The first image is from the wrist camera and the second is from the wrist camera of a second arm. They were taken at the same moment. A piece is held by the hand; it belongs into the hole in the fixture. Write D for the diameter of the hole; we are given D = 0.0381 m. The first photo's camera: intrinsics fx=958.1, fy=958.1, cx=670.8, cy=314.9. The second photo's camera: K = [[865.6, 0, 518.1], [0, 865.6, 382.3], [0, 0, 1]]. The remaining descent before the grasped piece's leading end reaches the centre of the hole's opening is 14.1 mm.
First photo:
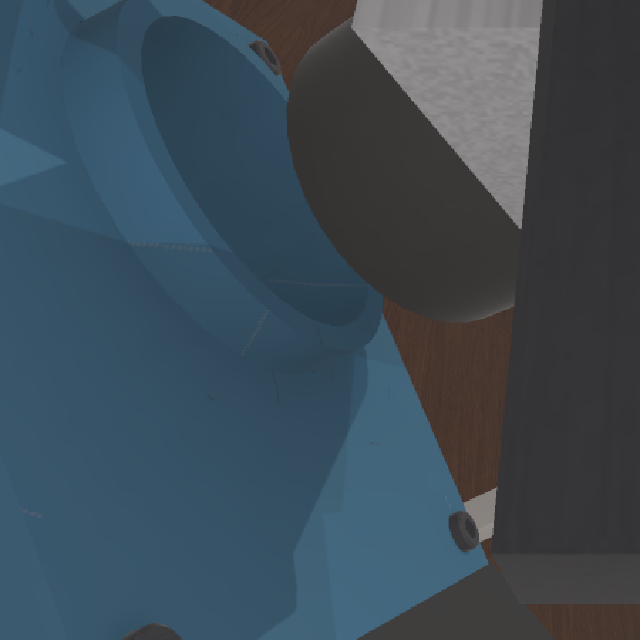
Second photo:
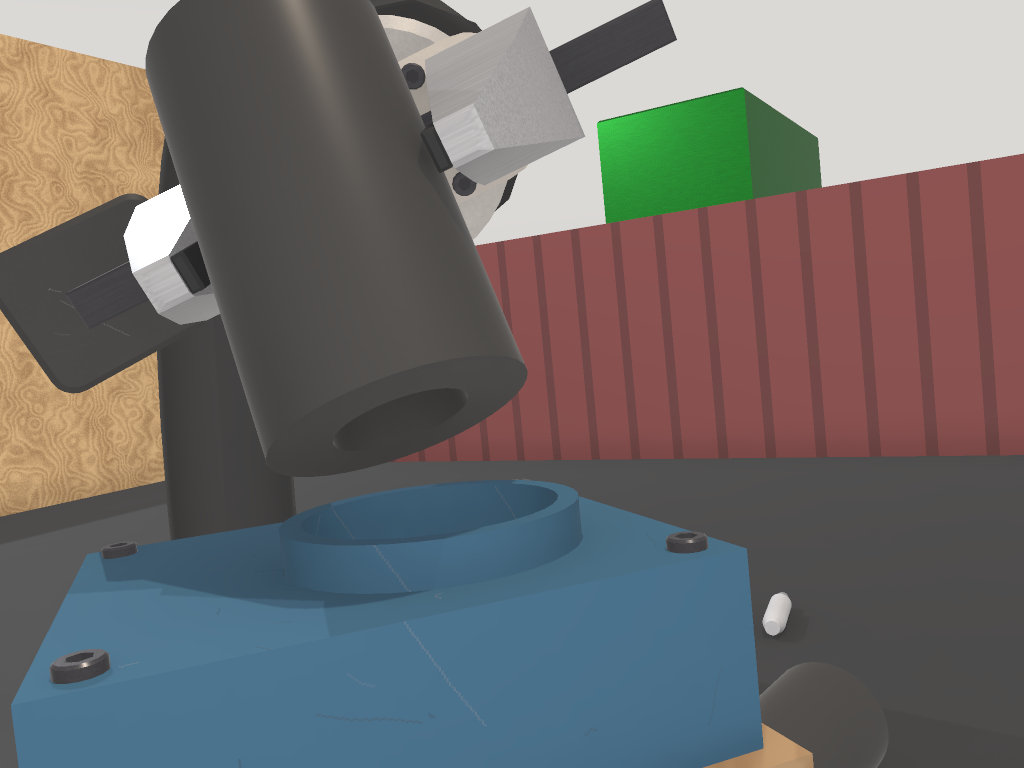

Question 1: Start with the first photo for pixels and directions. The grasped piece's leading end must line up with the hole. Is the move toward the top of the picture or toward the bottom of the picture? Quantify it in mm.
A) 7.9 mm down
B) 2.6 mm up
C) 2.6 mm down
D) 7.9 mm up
D
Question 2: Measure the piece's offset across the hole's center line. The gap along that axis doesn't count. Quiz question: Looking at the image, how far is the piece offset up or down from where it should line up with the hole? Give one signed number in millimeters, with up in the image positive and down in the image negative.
-7.9 mm
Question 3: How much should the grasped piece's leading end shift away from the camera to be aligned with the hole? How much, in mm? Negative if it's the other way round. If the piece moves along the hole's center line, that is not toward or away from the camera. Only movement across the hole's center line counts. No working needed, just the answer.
-5.7
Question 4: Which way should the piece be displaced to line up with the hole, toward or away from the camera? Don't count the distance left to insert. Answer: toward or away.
toward
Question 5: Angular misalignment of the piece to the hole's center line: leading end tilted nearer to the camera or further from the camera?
further
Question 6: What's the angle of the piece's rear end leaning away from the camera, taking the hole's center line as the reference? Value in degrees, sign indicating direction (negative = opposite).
-26
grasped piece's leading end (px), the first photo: (425, 173)
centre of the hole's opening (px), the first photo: (270, 174)
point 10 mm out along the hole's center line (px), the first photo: (346, 134)
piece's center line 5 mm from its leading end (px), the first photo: (454, 158)
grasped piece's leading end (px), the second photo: (401, 420)
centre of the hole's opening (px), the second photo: (431, 507)
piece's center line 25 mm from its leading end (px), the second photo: (345, 266)
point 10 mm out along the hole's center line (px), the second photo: (424, 441)
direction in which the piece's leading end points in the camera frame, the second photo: [0.37, 0.88, -0.29]
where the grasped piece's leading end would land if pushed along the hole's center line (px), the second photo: (412, 522)
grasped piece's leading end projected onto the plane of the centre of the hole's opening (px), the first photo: (322, 225)
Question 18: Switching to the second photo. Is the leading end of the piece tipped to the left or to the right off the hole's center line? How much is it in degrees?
14 degrees right
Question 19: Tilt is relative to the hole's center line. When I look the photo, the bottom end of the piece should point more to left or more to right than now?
left
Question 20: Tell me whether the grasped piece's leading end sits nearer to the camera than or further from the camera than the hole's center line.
nearer
